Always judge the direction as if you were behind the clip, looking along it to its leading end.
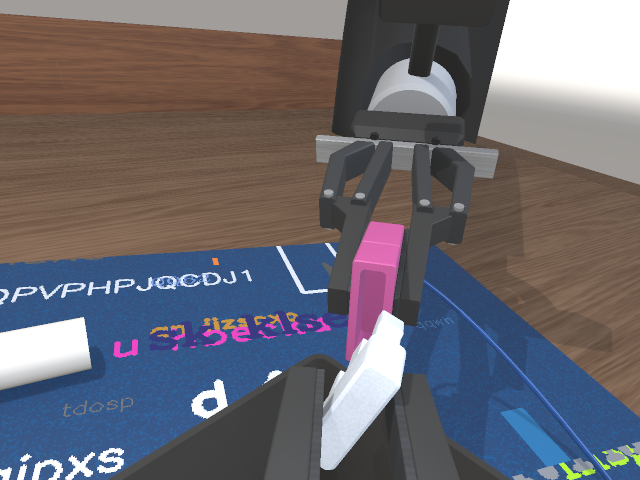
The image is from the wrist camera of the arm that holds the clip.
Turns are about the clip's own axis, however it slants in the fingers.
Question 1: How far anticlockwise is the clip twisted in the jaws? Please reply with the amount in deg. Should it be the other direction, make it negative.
-25
